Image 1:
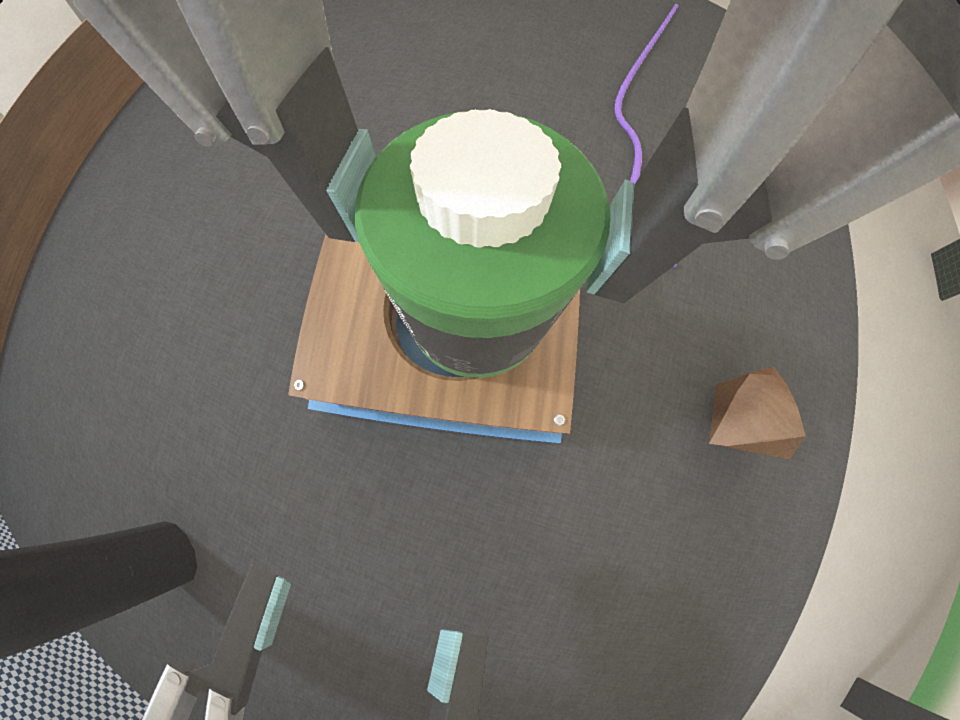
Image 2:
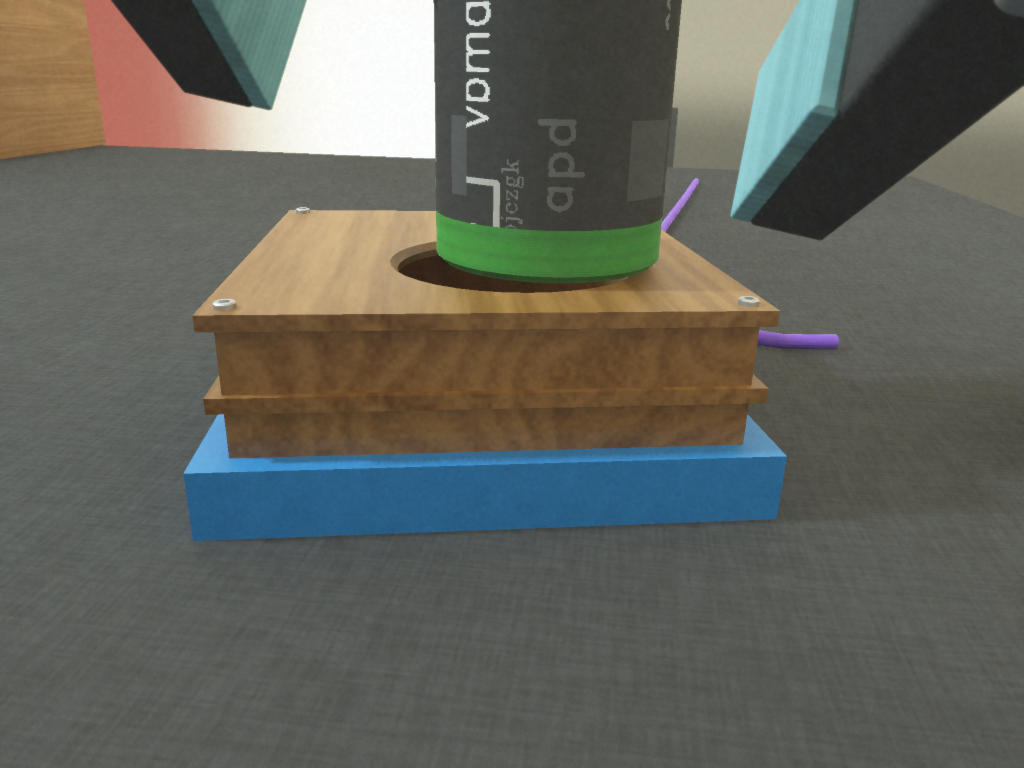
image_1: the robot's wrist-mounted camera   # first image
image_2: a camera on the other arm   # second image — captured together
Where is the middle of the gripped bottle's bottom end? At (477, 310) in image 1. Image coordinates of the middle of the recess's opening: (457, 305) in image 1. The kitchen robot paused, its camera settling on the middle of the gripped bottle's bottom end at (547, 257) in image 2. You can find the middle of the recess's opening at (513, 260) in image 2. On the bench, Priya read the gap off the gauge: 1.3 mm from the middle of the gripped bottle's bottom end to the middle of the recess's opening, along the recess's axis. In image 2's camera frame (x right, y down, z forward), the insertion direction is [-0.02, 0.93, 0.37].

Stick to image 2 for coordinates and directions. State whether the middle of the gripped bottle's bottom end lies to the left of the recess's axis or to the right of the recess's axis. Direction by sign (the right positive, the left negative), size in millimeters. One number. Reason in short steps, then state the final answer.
Bottom at (547, 257), recess at (513, 260)
Gap along the axis ≈ 1.3 mm
Pushed straight in, it lands at (546, 262)
Its miss has a component of 33.0 px to the right
Scale that way ≈ 3.54 px/mm
Offset = 33.0 / 3.54 = 9.3 mm
Answer: 9.3
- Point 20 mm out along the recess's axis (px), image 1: (456, 289)
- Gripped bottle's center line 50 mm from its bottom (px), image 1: (480, 262)
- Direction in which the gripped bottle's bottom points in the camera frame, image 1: [-0.02, 0.18, 0.98]
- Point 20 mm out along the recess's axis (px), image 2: (515, 188)
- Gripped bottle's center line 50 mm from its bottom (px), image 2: (554, 67)
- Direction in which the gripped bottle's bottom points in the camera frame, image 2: [-0.02, 0.93, 0.37]
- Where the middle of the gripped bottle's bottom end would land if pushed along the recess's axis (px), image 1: (477, 311)
